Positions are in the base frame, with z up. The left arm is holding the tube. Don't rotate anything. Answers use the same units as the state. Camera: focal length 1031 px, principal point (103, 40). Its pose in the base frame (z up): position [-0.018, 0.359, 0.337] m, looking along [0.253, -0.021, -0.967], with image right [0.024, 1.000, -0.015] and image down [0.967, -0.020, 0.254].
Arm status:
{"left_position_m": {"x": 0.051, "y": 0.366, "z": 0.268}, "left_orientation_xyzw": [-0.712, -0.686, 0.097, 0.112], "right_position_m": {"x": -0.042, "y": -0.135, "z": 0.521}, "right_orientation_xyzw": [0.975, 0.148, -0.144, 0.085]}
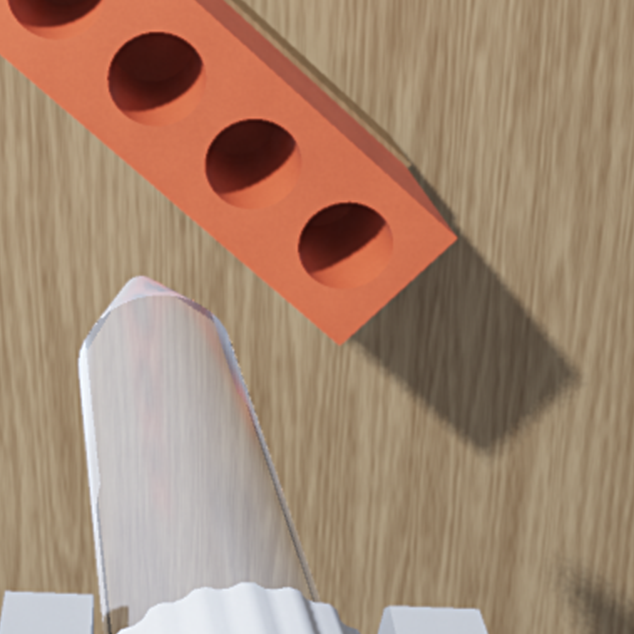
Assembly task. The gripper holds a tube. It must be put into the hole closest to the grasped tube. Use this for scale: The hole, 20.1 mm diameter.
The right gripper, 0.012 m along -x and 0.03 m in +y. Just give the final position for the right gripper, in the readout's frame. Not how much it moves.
{"x": -0.054, "y": -0.105, "z": 0.521}
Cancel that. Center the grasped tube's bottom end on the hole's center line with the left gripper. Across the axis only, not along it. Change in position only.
{"x": -0.008, "y": 0.005, "z": 0.000}
